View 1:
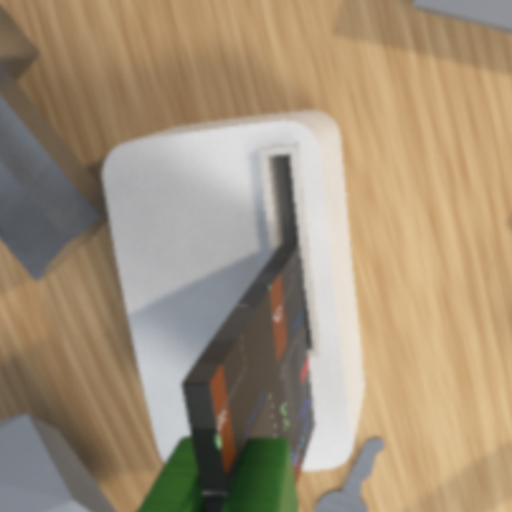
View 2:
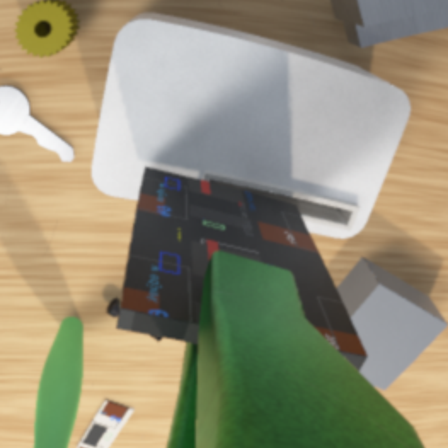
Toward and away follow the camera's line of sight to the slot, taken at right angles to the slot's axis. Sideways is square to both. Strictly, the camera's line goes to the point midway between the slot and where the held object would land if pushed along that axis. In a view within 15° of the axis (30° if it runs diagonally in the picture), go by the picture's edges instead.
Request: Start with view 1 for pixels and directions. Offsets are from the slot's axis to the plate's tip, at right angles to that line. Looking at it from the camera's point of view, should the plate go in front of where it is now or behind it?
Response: front

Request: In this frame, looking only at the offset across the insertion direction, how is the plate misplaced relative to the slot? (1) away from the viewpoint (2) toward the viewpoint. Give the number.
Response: 1

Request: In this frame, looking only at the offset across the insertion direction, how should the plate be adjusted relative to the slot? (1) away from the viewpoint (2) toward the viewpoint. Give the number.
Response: 2

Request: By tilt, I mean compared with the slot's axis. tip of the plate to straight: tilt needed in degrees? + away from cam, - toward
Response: +2.0°

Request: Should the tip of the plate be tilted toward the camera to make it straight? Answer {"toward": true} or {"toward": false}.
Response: {"toward": false}

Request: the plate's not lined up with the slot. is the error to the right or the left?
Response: to the right

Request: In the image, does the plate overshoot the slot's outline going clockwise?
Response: Yes.

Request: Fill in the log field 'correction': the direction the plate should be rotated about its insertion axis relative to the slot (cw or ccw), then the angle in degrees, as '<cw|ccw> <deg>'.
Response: ccw 2.8
